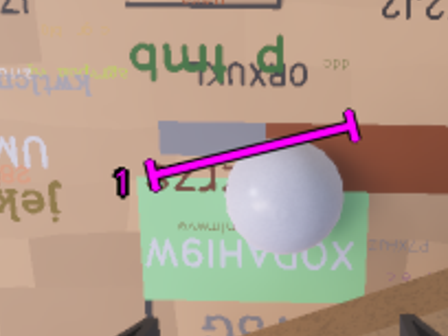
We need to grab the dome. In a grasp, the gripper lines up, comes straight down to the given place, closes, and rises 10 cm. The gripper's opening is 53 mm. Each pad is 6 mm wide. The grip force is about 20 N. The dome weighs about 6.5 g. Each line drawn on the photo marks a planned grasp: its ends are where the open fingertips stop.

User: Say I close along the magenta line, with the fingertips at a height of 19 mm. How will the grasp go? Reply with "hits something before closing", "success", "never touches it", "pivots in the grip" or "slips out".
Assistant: never touches it
